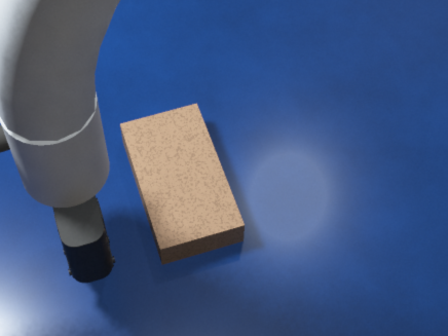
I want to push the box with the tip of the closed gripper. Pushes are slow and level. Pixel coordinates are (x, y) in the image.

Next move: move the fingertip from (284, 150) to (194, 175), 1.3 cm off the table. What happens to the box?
It slides along with almost no turn.
